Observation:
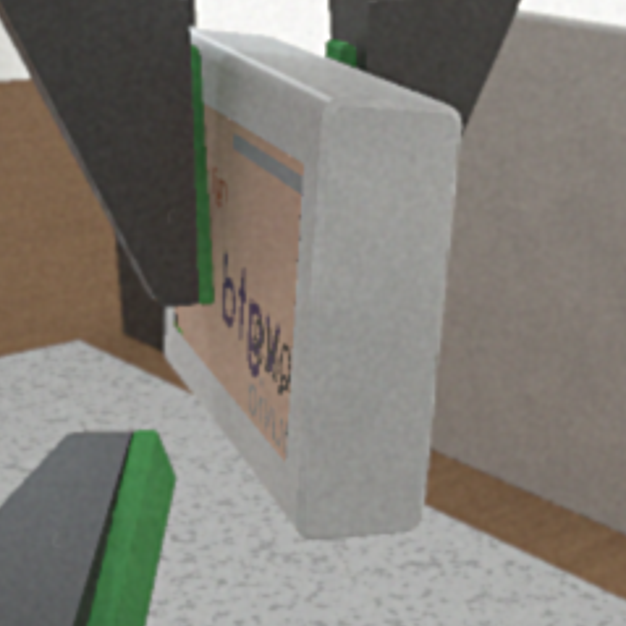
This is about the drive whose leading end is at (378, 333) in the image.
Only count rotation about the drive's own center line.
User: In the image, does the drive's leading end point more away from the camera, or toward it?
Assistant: Toward
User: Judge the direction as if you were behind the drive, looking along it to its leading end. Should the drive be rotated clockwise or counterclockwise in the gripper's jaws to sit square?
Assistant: Clockwise
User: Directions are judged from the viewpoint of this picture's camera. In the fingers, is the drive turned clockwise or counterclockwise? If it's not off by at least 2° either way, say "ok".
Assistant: Clockwise
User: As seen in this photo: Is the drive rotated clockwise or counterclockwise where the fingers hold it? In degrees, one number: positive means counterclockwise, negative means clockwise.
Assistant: -5.3
